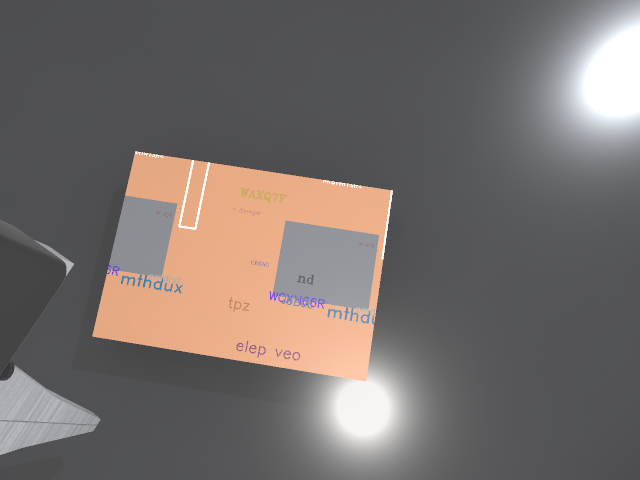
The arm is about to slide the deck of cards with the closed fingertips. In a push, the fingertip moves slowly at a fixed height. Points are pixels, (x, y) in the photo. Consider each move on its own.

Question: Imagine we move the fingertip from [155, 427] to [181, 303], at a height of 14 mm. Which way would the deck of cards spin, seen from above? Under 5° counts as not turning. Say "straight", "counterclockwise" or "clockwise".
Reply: clockwise

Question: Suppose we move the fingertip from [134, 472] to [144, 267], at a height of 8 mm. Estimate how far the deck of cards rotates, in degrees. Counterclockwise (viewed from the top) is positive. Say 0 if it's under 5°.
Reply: -26

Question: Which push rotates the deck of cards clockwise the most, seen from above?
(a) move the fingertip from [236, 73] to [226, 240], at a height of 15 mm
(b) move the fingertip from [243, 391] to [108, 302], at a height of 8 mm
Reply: (b)

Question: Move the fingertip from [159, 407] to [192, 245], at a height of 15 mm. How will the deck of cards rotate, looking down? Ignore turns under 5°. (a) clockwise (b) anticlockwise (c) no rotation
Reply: a

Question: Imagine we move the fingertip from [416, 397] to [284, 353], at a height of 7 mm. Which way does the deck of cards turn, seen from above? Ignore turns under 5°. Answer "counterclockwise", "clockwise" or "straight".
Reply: clockwise

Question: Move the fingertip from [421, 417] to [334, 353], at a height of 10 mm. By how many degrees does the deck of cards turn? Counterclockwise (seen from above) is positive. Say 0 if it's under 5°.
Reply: 0
